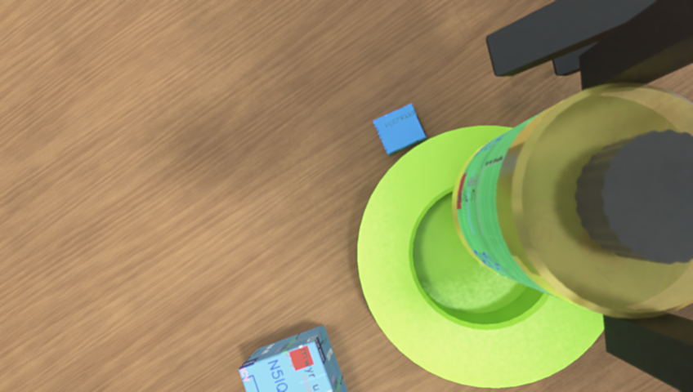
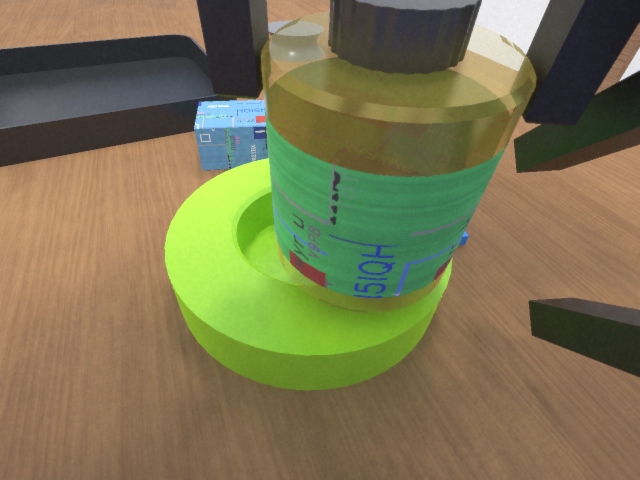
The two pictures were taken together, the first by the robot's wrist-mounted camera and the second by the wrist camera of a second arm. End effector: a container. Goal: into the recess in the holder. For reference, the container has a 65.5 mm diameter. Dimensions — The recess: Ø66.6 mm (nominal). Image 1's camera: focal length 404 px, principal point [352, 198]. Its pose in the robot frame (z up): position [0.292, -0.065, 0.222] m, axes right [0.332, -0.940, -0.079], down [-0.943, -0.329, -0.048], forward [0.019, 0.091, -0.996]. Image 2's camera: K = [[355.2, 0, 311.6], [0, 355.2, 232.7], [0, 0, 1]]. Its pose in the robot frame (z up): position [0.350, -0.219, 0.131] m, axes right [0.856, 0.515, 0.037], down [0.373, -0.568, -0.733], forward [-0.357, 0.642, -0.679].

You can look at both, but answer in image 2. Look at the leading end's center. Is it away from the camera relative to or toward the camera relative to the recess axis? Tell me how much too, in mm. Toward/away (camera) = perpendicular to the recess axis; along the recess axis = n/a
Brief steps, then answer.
Image 2: leading end at [360, 241], recess at [311, 224]
Image 1: leading end at [523, 205], recess at [483, 254]
Let g be the gap along the axis, d the offset away from image 2's camera, and s the offset to the right in image 2
s ≈ 21.2 mm
In image 2 it looks -5.9 mm out along the axis: 0.75 g + 0.66 d - 0.06 s = -5.9
In image 1 it looks 8.8 mm out along the axis: 0.25 g - 0.88 d - 0.42 s = 8.8
Solving: g = 9.2 mm, d = -17.5 mm
So: Toward, 17.5 mm

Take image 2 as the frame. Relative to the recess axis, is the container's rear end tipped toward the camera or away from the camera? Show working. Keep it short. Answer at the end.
If it were straight, the container would be seen about 47° from end-on
It's seen about 42° from end-on
Its rear end leans 47 - 42 = 5° toward the camera, so its leading end points away from the camera
So: Toward

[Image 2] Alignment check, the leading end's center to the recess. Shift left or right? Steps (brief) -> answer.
Leading end at [360, 241], recess at [311, 224]
Gap along the axis ≈ 9.2 mm
Pushed straight in, it lands at [357, 257]
Its miss has a component of 49.5 px right
Scale that way ≈ 2.34 px/mm
Offset = 49.5 / 2.34 = 21.2 mm
So: Left
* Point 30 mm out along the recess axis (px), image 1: [502, 261]
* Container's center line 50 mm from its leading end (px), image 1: [588, 201]
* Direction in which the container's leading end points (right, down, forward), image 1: [0.00, 0.05, 1.00]
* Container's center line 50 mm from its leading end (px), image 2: [380, 126]
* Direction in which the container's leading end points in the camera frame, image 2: [-0.02, 0.68, 0.73]
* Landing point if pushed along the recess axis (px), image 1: [517, 206]
